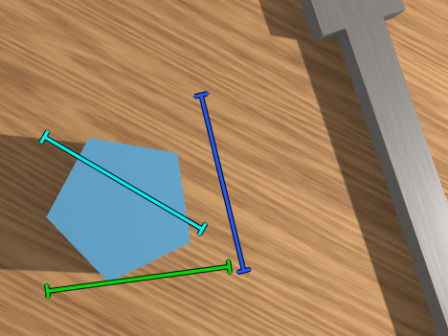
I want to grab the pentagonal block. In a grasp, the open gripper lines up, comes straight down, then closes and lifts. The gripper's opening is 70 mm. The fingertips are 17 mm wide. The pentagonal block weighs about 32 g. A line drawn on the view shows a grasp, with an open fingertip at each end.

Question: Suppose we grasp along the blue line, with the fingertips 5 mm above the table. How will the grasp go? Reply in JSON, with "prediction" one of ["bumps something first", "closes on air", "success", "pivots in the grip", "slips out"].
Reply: {"prediction": "closes on air"}
